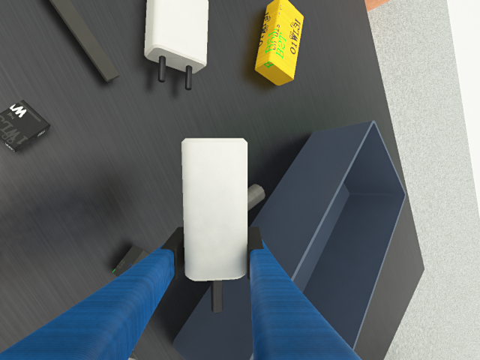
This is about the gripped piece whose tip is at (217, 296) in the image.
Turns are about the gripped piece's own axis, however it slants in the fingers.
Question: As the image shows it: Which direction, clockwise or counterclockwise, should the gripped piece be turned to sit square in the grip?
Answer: clockwise
